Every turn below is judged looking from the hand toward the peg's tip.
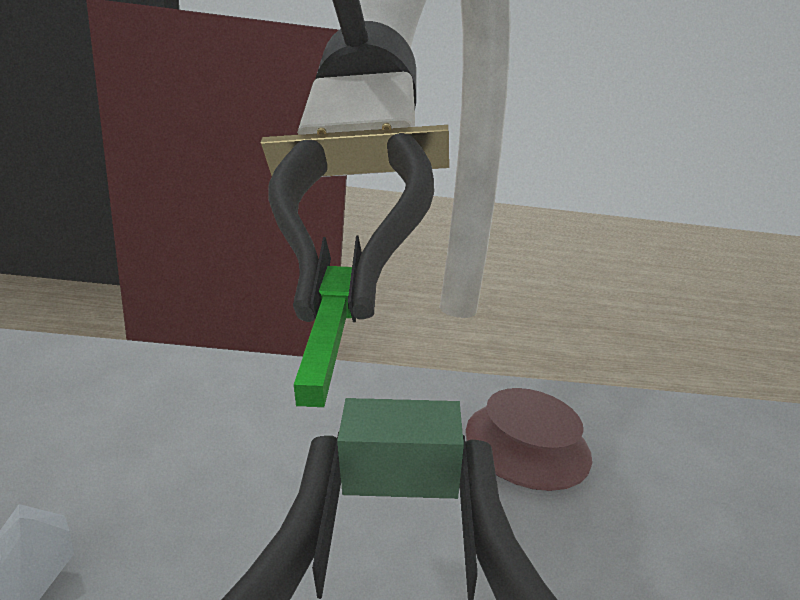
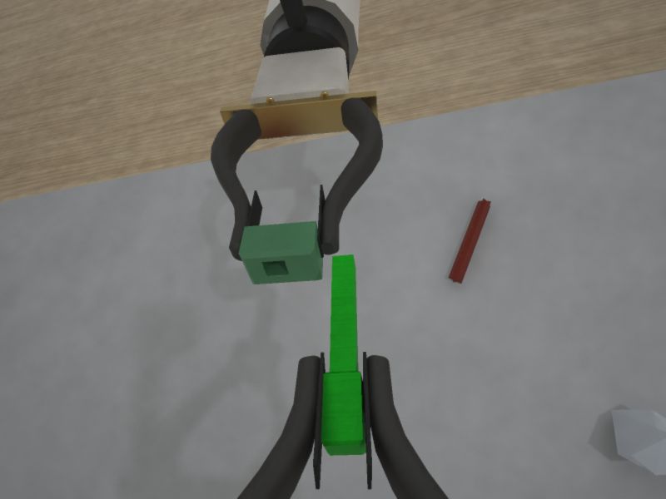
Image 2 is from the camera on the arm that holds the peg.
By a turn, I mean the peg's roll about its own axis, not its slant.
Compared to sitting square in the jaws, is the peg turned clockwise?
no
